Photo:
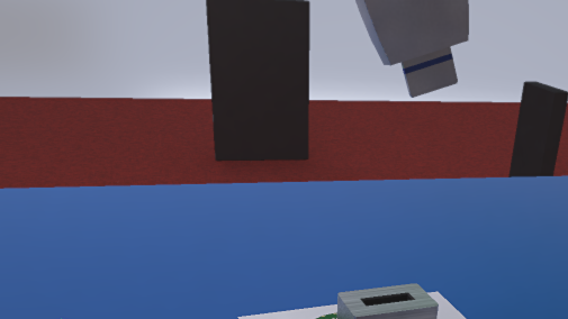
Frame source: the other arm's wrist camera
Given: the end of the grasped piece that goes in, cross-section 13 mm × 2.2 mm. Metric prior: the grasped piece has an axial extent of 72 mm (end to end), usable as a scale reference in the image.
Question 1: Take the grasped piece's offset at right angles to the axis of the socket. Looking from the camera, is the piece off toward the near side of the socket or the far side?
Far side

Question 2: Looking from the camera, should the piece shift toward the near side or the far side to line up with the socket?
Near side

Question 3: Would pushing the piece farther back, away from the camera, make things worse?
Yes

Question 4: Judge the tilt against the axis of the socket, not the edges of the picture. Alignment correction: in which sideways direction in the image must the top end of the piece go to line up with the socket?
Right

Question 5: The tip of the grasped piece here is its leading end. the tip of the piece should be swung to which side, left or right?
left

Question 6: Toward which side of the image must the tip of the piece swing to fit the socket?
Left

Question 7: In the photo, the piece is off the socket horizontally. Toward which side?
The right side
